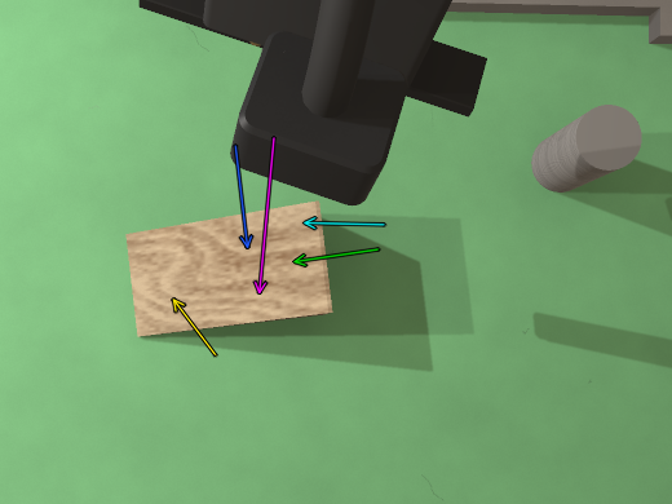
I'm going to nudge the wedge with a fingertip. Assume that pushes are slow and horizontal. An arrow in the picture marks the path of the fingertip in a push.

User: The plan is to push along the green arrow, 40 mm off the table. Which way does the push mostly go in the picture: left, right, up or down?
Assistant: left

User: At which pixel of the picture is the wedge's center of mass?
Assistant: (252, 269)

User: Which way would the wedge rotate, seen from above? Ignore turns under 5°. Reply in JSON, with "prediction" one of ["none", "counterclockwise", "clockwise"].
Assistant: {"prediction": "none"}
